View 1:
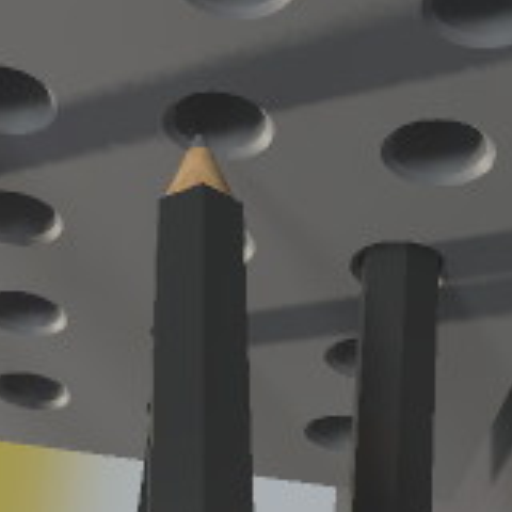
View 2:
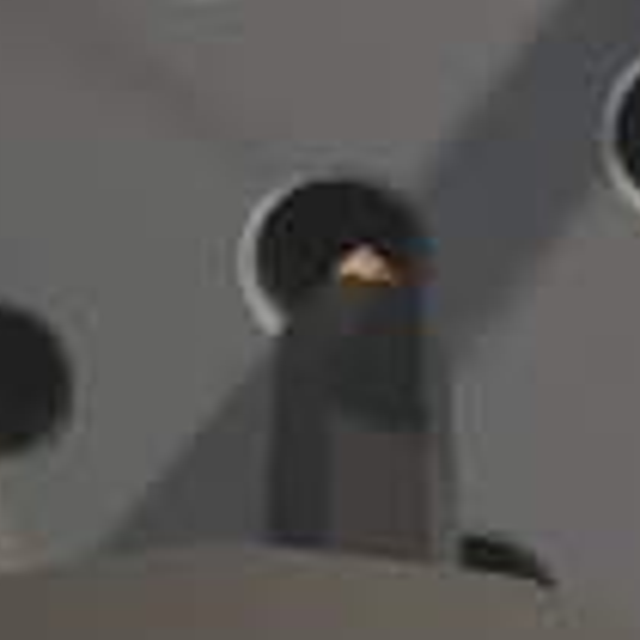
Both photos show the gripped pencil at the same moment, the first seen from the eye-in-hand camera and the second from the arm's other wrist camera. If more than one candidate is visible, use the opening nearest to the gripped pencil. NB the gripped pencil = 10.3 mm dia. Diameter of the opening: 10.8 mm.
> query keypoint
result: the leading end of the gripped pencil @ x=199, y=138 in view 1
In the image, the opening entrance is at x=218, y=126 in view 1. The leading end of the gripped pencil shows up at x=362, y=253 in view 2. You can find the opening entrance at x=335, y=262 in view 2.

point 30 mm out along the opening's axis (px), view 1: x=186, y=357
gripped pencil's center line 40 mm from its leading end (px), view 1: x=199, y=405
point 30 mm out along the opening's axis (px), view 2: x=332, y=334
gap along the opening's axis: 1.8 mm
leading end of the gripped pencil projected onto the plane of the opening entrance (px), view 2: x=362, y=250
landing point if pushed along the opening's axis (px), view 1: x=201, y=125
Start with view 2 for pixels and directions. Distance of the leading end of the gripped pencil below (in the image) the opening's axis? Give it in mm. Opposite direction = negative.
-0.8
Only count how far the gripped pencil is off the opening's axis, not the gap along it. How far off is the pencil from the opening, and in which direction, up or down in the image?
0.8 mm up
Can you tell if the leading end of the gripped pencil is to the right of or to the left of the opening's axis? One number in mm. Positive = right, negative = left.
1.8
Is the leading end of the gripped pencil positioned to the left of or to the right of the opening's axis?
right
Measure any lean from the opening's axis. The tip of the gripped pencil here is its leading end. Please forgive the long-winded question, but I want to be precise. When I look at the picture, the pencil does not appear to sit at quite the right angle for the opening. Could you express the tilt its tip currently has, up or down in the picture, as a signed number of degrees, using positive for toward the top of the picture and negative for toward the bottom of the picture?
+16°
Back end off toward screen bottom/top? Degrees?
Toward screen bottom, 16°
